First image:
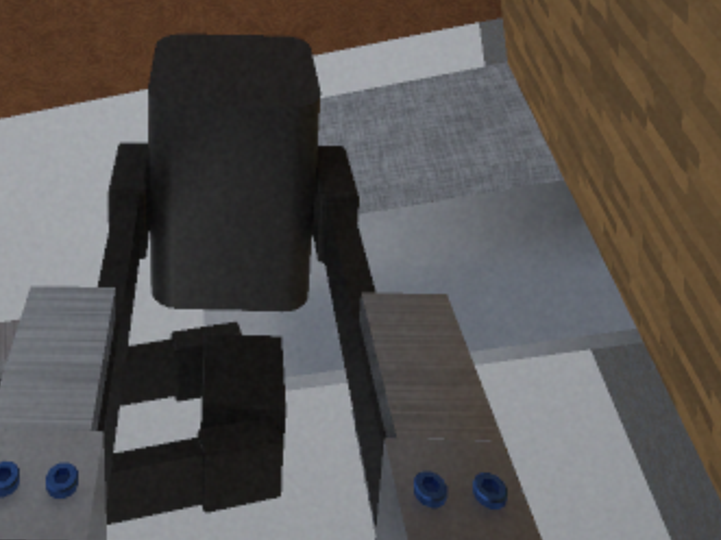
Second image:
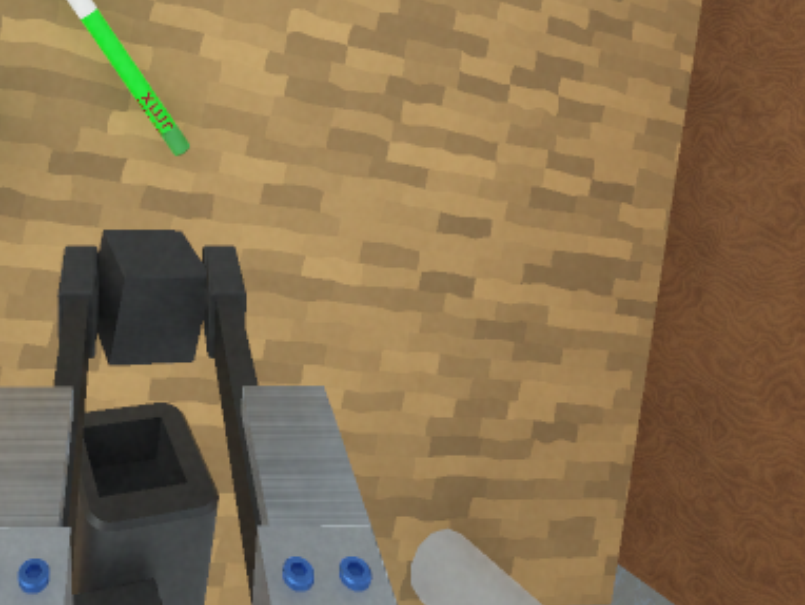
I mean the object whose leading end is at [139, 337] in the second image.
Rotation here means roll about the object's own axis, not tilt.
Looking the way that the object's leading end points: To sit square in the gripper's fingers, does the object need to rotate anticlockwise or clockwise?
clockwise
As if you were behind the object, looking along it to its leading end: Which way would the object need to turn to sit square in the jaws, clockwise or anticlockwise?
clockwise
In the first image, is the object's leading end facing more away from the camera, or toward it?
toward
